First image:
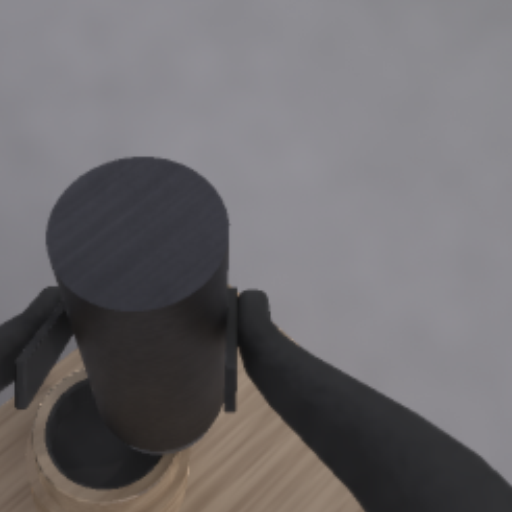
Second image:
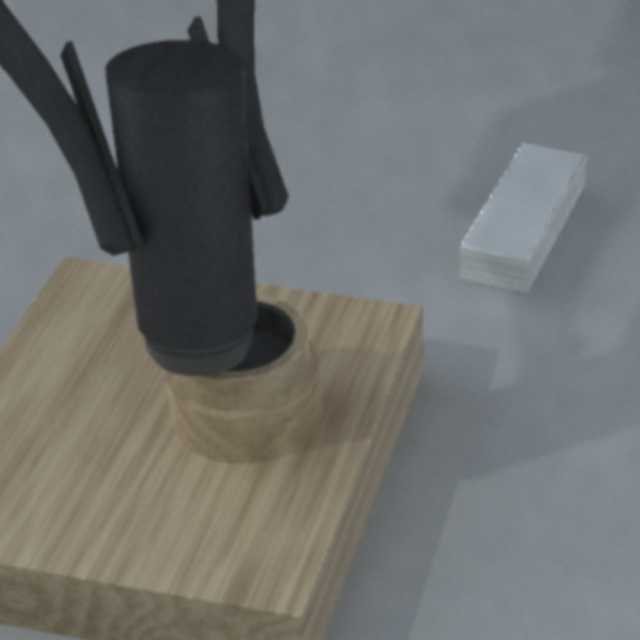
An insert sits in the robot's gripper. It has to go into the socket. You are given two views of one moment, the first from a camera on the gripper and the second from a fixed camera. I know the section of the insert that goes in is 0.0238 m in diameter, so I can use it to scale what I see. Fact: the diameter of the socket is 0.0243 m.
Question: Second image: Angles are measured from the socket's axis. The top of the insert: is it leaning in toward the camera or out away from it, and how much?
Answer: Out away from the camera, 6 degrees

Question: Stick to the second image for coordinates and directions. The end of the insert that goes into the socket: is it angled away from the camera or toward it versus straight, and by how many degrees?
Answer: Toward the camera, 6°

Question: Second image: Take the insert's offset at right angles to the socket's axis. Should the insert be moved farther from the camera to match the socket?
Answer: Yes

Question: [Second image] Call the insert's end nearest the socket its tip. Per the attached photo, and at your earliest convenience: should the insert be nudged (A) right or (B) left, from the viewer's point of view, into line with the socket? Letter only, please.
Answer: A

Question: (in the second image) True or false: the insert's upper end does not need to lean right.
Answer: true

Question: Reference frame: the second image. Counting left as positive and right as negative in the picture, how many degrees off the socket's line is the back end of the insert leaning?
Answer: -2°

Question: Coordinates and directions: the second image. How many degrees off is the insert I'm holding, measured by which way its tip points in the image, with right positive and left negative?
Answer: -2°
